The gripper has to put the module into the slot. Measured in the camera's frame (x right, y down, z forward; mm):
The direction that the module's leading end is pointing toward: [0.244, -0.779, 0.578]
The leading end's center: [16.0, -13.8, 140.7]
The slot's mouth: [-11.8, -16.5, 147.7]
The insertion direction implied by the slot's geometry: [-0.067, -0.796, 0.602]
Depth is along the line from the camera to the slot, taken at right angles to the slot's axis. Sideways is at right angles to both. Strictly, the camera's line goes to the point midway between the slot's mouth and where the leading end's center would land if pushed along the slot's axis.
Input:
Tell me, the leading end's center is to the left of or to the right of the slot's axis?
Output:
right
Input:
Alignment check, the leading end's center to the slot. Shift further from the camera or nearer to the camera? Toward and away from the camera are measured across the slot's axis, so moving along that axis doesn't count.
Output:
further
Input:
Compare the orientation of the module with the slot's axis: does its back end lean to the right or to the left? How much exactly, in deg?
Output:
17.9° left
